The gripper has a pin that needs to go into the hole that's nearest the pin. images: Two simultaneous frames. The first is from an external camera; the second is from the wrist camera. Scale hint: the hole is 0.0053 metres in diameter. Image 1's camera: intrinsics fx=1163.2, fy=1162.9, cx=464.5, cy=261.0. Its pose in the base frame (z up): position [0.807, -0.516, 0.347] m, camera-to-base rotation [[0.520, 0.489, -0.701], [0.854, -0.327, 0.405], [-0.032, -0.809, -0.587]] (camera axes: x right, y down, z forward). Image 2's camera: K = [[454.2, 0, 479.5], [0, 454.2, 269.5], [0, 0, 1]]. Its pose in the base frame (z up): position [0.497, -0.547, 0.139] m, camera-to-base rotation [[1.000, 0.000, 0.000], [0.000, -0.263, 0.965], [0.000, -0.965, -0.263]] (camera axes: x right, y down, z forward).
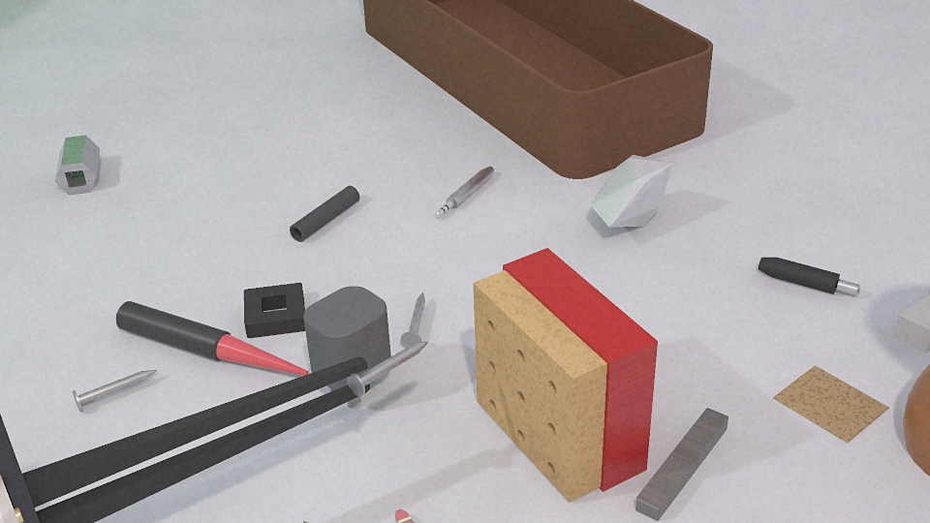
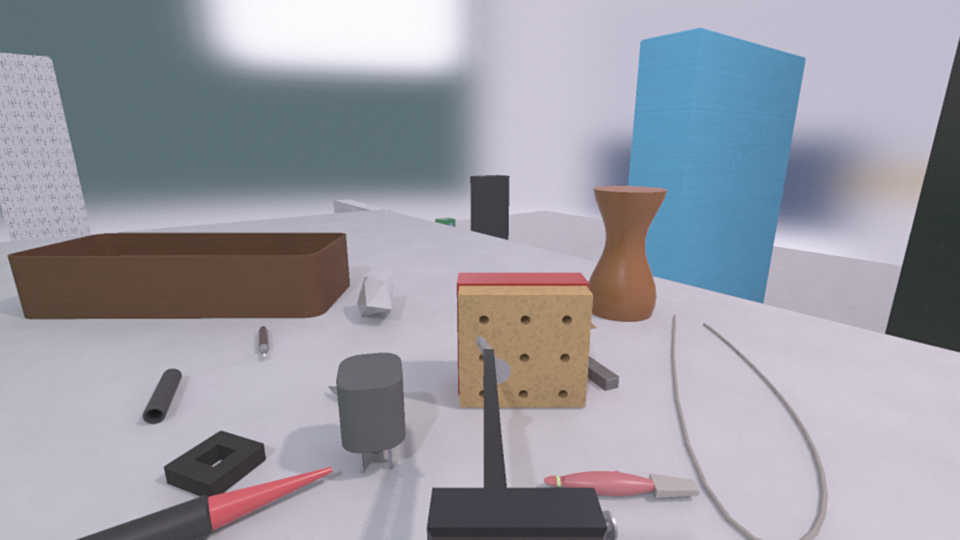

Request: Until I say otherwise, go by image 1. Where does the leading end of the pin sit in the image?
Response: (428, 341)
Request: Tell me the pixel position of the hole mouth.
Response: (491, 326)
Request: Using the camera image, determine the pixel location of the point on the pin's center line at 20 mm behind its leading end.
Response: (389, 364)
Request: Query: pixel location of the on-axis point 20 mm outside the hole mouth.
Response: (448, 344)
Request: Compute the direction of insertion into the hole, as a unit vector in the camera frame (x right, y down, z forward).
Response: [0.85, -0.33, 0.40]
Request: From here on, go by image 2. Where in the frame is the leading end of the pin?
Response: (478, 336)
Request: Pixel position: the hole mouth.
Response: (483, 320)
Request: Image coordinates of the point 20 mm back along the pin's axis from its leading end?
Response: (488, 354)
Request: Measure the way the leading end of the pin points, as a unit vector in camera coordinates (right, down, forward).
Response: [-0.21, -0.23, 0.95]
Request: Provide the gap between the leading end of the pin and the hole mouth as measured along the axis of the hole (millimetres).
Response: 27 mm
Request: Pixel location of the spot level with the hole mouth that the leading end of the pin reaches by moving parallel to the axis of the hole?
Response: (478, 314)
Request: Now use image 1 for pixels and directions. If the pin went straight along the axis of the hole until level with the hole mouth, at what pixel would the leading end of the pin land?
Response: (487, 317)
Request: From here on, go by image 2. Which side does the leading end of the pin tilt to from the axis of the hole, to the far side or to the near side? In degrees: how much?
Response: far side, 1 degree
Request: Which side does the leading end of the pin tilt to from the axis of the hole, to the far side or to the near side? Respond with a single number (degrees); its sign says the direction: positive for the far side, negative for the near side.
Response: +1
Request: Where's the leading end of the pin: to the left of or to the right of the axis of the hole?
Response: left
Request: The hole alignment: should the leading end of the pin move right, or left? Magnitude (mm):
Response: right, 3 mm
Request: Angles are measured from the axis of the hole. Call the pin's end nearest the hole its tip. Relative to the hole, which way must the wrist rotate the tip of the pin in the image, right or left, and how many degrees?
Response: Right, 12 degrees
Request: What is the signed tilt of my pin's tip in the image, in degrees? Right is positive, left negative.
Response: -12°
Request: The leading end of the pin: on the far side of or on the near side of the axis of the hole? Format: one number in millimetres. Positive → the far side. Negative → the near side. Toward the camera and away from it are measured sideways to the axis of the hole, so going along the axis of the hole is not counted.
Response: -3
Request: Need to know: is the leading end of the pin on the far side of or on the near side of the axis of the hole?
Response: near side
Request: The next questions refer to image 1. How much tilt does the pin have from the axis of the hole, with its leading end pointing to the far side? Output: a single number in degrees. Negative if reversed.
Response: +10
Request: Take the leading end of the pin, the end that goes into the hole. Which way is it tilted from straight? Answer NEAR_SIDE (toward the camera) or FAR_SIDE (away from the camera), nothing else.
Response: FAR_SIDE
